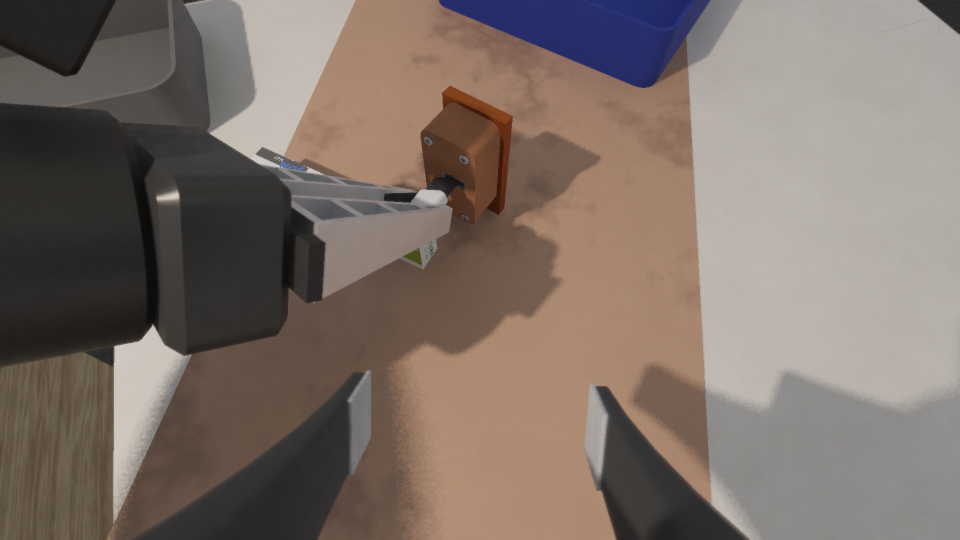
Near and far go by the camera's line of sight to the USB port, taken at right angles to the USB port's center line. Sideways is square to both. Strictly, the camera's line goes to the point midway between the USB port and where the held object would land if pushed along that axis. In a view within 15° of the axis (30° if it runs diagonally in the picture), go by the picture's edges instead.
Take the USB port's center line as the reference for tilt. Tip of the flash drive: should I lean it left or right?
Right.
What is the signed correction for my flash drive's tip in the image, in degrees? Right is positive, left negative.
3°
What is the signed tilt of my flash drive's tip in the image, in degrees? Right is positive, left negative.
-3°
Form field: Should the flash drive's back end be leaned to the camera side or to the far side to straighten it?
The back end should be leaned 10° to the far side.
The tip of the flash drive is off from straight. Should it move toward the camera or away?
toward
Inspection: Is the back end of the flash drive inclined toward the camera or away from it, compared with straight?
The back end is inclined 10° toward the camera.
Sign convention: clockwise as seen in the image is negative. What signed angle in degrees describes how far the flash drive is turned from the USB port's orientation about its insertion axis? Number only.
24
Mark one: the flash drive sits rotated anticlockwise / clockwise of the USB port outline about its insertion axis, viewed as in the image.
anticlockwise
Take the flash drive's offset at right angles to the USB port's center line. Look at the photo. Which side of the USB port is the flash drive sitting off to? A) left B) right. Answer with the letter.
A
